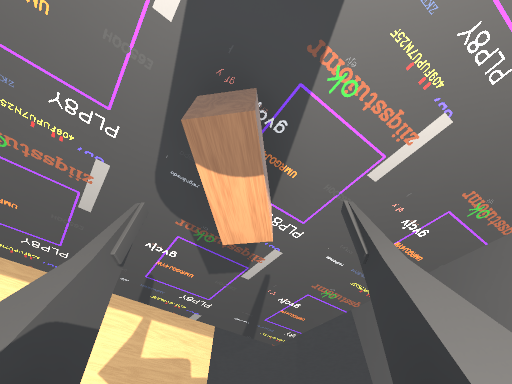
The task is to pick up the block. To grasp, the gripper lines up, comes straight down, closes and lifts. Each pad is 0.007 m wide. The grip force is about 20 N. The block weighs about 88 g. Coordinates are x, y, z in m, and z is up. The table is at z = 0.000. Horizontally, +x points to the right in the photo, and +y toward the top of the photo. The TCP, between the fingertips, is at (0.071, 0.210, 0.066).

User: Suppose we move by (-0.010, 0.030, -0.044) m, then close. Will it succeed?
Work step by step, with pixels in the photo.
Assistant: Open fingertips: (143, 117) and (314, 114)
Their height above the table: 0.022 m
Way in: clear.
The fingers overlap it by 0.018 m from their tips.
Width at the pads: 0.037 m
Once gripped, the pads press on it about 5° from head-on.
Weight: about 88 g
Center of mass: (238, 173), 0.041 m horizontally from the middle of where it's gripped
The pads can hold that.
Answer: Yes

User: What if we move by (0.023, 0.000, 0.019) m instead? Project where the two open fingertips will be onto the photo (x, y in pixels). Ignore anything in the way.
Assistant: (181, 236) and (406, 235)

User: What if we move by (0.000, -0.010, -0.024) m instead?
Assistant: (166, 194) and (327, 192)

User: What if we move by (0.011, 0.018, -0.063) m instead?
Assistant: (191, 124) and (339, 121)

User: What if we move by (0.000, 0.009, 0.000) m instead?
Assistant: (142, 194) and (345, 192)
